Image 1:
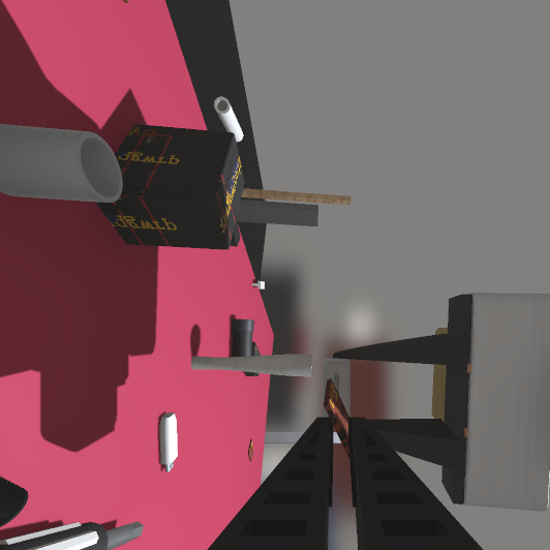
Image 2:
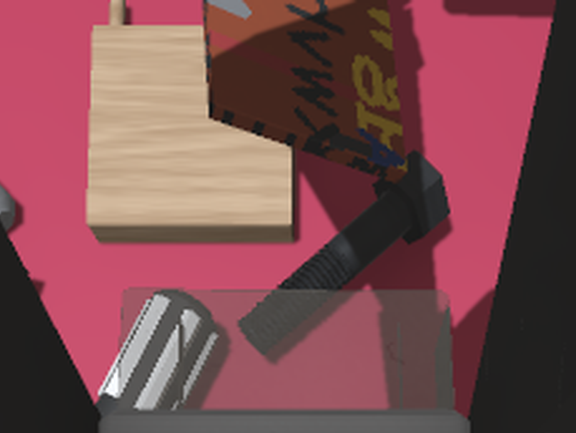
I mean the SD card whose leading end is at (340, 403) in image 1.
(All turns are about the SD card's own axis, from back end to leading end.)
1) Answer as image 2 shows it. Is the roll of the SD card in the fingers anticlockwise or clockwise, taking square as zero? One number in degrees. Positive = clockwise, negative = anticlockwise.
+25
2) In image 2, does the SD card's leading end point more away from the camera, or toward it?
toward
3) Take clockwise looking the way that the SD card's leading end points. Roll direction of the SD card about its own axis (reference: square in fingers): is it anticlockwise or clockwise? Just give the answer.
anticlockwise
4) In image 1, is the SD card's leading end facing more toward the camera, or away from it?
away
